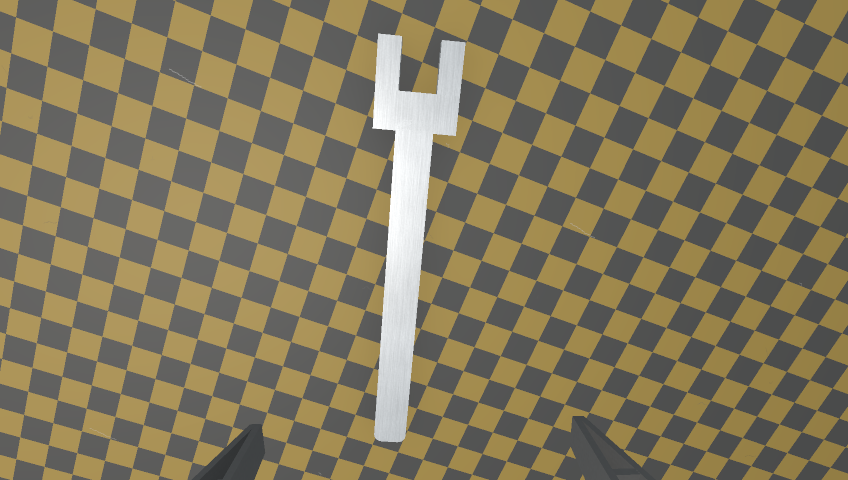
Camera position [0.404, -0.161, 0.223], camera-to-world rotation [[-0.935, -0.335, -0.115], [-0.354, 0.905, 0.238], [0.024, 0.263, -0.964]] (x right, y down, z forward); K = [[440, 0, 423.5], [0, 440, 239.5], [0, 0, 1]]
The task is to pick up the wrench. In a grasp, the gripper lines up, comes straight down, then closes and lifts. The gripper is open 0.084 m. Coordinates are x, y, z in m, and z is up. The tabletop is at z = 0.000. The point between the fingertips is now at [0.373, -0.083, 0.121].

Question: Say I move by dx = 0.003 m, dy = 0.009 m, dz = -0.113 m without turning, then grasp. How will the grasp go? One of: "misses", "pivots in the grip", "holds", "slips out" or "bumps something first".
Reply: holds
